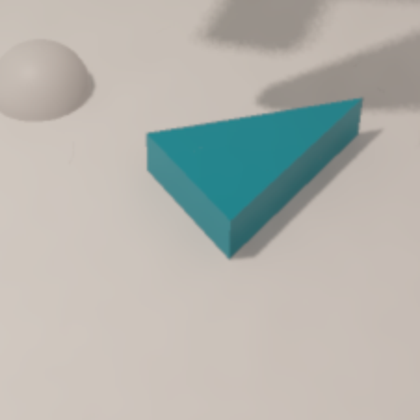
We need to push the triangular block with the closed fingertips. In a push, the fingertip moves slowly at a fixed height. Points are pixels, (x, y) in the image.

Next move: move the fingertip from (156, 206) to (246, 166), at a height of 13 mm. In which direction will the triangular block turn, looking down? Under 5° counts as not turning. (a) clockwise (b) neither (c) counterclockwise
b

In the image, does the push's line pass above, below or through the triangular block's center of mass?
Through it
